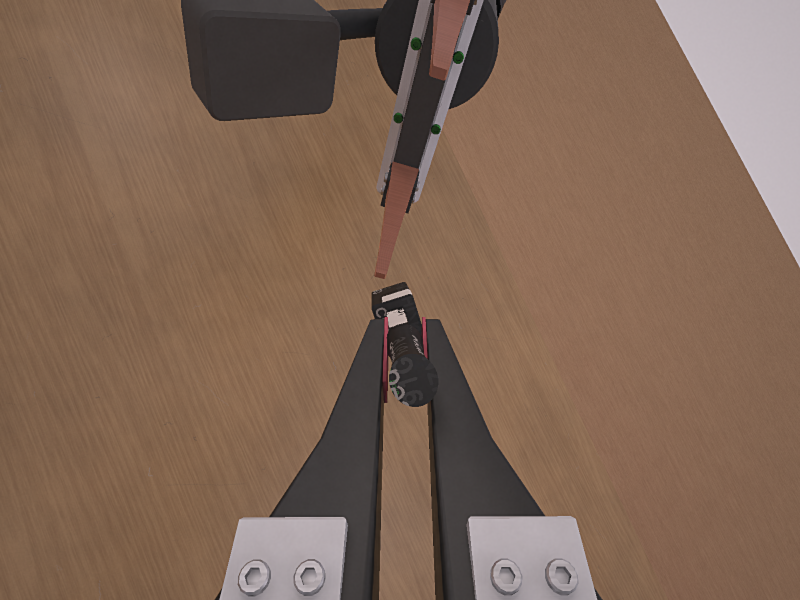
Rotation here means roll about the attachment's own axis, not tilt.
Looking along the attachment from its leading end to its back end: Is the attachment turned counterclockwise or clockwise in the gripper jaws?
clockwise
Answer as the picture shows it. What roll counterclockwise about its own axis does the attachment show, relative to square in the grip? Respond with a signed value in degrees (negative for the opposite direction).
17
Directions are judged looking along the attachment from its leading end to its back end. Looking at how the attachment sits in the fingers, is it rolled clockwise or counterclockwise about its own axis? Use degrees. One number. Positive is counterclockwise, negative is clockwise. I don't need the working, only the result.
-17
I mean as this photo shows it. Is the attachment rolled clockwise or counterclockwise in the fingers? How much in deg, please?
17° counterclockwise
